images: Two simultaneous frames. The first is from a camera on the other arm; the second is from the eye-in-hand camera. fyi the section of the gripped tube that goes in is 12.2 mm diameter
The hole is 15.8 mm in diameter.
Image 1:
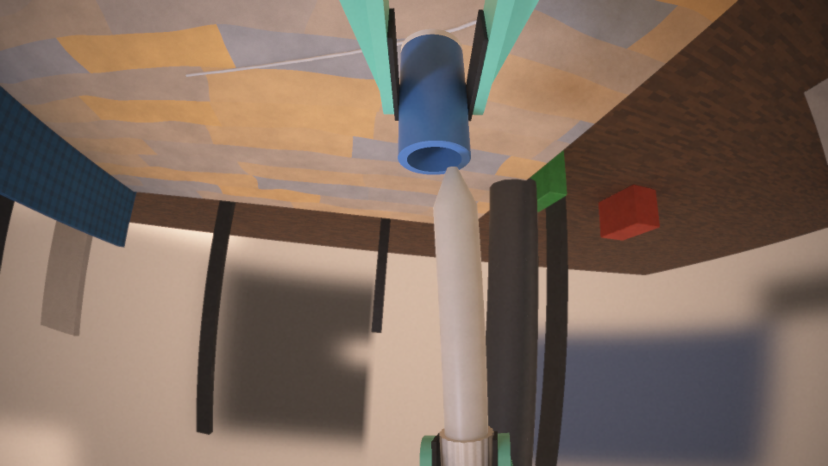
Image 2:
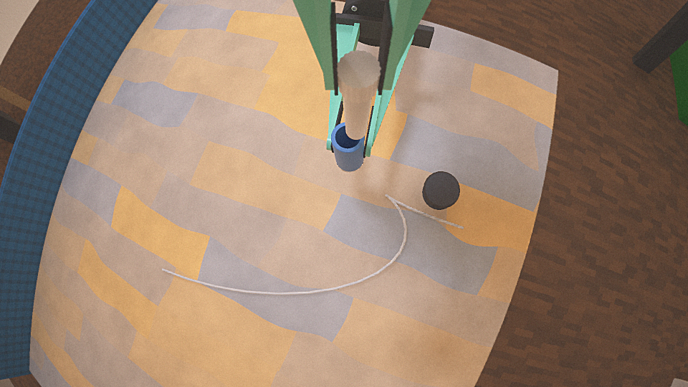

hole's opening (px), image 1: (434, 160)
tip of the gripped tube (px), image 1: (452, 168)
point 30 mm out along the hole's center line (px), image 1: (436, 263)
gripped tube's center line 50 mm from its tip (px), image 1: (463, 348)
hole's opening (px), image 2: (347, 136)
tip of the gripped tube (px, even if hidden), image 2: (355, 134)
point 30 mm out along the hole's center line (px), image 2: (345, 114)
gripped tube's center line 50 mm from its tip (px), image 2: (357, 106)
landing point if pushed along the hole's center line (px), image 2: (355, 136)
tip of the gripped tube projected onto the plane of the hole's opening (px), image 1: (451, 158)

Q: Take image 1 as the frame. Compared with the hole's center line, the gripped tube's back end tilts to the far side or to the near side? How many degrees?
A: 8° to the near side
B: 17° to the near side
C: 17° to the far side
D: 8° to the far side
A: D

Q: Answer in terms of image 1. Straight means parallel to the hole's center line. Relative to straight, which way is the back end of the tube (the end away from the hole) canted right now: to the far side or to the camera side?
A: Far side

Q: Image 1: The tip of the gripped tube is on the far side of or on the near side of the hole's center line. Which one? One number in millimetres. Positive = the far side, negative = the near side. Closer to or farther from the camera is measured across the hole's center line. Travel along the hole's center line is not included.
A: -0.7

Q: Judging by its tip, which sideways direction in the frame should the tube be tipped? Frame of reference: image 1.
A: Right

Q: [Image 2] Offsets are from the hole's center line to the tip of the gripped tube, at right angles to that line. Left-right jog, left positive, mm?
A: 5.1 mm

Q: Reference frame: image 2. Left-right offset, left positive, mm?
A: -5.1 mm
